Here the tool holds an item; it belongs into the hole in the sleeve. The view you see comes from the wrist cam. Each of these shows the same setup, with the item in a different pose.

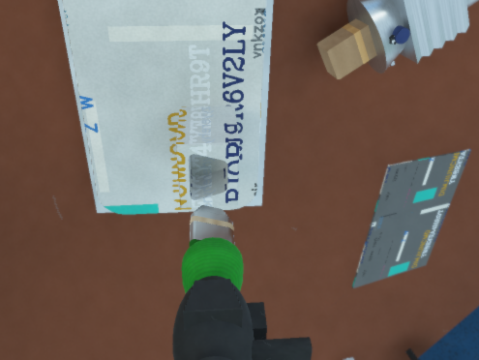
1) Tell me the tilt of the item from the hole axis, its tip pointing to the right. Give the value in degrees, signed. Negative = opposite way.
0.7

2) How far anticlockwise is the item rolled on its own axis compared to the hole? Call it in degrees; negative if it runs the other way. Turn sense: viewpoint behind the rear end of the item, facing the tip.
0.0

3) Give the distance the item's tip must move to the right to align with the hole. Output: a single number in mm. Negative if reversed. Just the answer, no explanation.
-0.7

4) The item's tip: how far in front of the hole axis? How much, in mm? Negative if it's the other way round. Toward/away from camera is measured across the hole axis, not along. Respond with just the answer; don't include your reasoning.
-1.8
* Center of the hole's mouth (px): x=208, y=177
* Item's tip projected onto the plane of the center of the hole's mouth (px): x=211, y=182

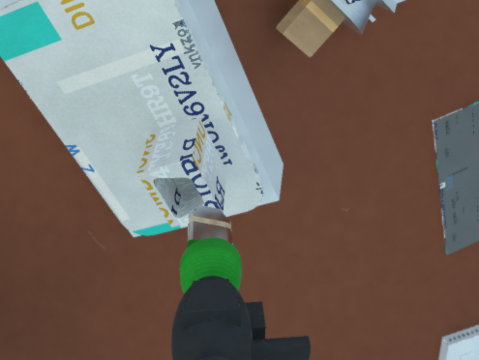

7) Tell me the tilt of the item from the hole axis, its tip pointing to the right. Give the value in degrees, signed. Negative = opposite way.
-5.5

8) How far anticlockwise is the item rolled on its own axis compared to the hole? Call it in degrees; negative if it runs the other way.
-21.9

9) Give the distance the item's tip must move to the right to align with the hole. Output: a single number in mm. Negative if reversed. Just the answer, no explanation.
-8.5

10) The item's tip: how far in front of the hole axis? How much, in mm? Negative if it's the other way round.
6.5
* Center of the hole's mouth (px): x=180, y=195
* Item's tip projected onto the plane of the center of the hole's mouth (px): x=213, y=182

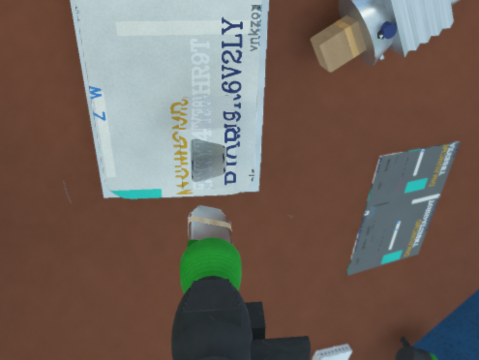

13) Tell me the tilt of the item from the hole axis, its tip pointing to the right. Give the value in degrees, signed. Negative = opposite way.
0.0

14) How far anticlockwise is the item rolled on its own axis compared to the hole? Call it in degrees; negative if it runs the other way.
0.0

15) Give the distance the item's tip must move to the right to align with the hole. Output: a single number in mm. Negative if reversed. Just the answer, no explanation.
0.0

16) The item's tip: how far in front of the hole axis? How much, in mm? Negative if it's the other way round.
0.0
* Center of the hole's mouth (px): x=208, y=160
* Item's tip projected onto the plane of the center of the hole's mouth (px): x=208, y=160

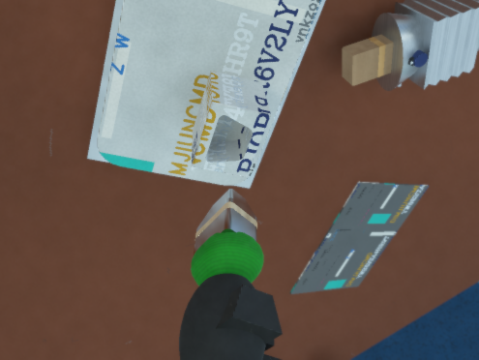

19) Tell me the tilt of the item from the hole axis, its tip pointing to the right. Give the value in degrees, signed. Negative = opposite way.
7.1

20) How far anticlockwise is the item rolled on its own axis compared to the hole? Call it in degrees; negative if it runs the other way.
-15.0

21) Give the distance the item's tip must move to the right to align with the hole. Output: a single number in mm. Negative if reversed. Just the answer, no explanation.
1.4

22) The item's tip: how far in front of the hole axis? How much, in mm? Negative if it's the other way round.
-3.7
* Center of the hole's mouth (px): x=230, y=142
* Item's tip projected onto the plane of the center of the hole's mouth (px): x=226, y=153

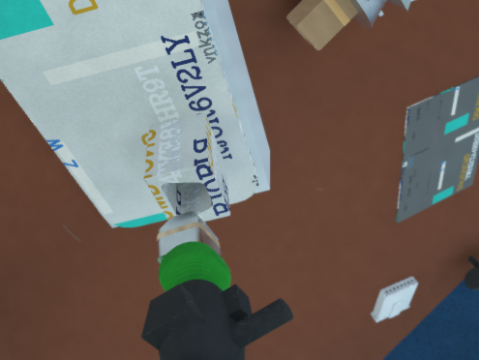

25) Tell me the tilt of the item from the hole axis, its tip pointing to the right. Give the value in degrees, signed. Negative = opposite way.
-3.9

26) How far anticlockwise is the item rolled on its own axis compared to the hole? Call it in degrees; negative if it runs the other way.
15.9

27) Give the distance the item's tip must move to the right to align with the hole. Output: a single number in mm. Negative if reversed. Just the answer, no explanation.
-0.1

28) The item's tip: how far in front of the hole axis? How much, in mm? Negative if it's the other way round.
0.2
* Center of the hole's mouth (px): x=189, y=199
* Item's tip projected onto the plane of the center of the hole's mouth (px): x=190, y=198

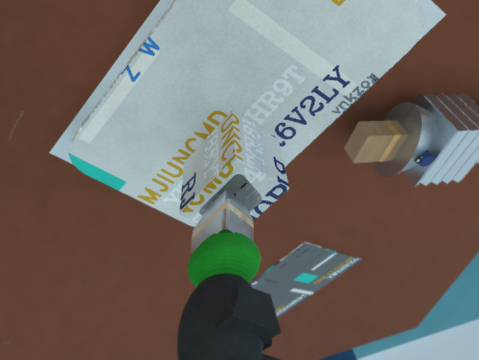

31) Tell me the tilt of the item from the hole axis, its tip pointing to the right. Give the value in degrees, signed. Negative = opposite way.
3.9

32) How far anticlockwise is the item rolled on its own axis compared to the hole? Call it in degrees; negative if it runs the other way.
5.6

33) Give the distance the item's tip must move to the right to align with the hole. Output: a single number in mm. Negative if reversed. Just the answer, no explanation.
1.8

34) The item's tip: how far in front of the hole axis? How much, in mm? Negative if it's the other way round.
0.3
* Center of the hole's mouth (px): x=233, y=202
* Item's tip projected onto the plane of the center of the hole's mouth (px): x=226, y=201

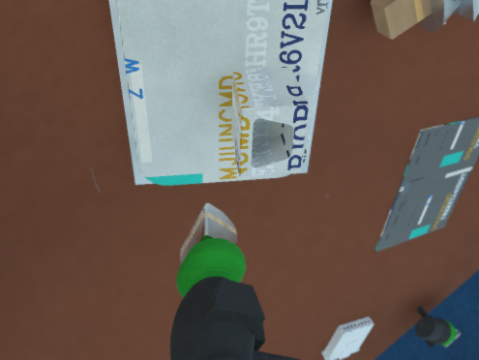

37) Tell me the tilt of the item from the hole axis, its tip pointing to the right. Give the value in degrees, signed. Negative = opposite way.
1.8

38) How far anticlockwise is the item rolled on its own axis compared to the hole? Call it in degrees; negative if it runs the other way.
-23.9

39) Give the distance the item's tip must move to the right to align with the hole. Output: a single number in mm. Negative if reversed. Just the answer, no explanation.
18.9

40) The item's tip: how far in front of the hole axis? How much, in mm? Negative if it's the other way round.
-11.9
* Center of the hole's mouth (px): x=272, y=143
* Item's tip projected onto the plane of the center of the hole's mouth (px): x=207, y=189

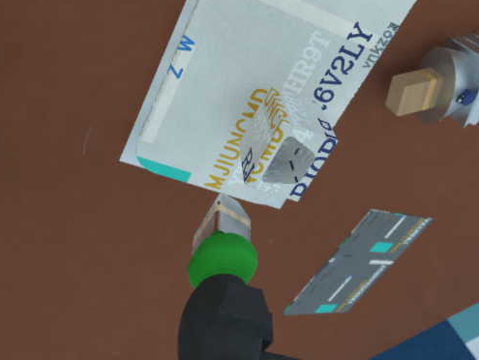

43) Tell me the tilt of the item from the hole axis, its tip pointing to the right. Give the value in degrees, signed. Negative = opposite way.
5.5

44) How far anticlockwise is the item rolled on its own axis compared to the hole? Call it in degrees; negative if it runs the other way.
1.1

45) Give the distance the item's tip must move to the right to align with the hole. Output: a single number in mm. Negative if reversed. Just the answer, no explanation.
18.6

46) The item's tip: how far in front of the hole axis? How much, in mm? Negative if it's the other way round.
-0.4
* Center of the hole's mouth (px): x=290, y=164
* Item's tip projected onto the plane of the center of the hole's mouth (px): x=222, y=177
